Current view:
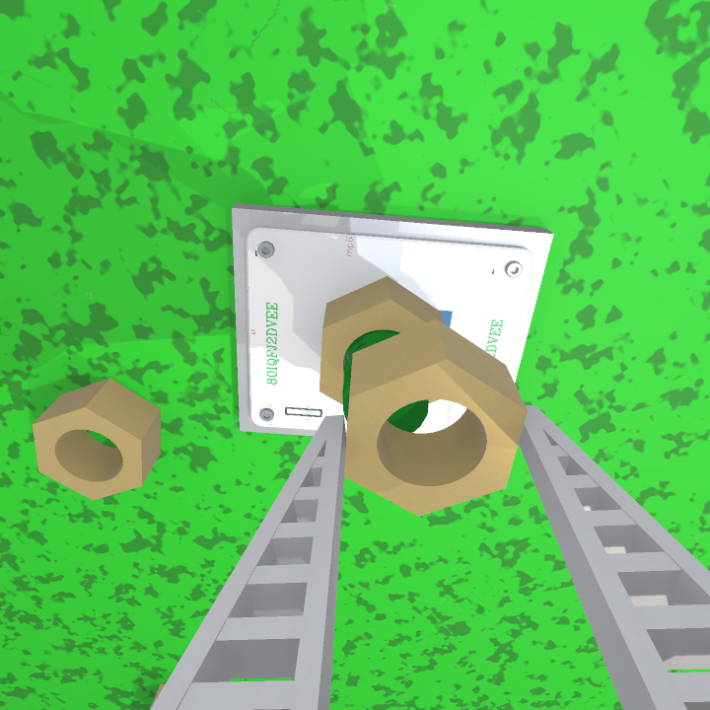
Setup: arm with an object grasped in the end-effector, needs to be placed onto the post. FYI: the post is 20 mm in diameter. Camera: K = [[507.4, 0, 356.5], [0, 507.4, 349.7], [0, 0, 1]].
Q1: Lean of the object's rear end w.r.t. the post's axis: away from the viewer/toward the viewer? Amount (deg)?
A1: 0 degrees
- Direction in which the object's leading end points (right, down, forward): [0.02, -0.47, 0.88]
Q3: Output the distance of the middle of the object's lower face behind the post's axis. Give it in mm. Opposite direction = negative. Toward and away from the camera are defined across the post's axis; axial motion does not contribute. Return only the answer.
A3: -3
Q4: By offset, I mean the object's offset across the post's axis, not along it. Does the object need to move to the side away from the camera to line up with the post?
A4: Yes
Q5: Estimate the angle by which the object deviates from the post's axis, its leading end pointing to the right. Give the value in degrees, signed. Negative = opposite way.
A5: 1
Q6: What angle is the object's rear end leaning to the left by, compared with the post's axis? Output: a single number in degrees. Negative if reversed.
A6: 1
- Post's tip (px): (385, 408)
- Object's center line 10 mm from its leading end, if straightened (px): (428, 422)
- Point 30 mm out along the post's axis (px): (392, 507)
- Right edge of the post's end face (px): (425, 403)
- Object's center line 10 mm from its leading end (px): (427, 422)
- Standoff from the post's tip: 2 mm
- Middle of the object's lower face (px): (423, 395)
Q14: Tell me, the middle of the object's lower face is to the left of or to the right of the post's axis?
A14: Right
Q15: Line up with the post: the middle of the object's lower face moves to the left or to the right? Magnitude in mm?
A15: Left, 9 mm
